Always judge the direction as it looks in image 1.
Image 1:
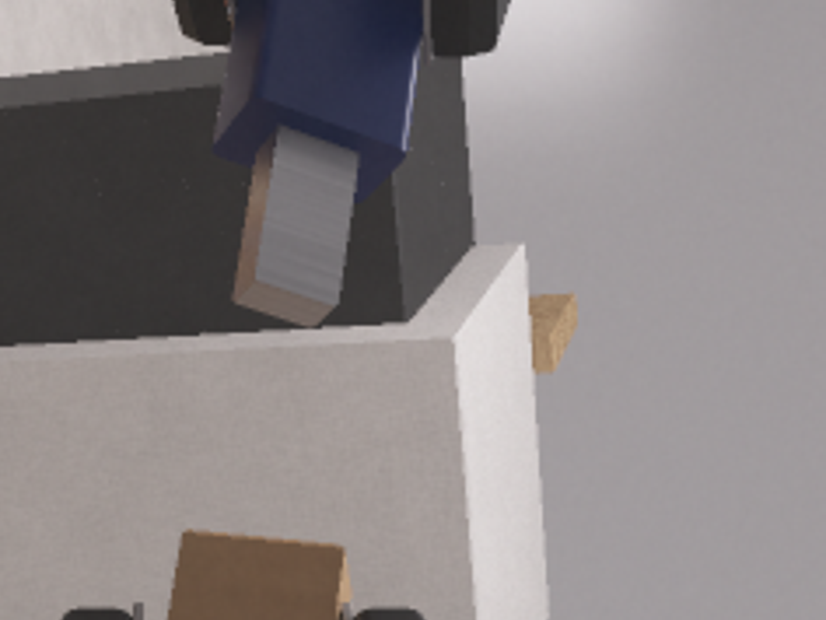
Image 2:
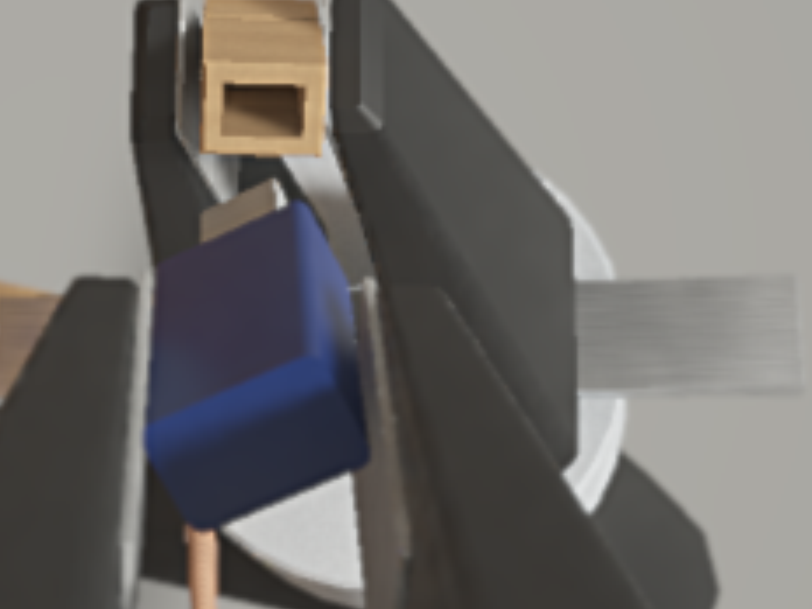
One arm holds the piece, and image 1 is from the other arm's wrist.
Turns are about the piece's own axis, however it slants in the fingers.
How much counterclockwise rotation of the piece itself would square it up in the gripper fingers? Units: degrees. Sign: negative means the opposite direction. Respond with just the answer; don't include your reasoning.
+29

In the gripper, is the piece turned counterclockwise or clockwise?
clockwise
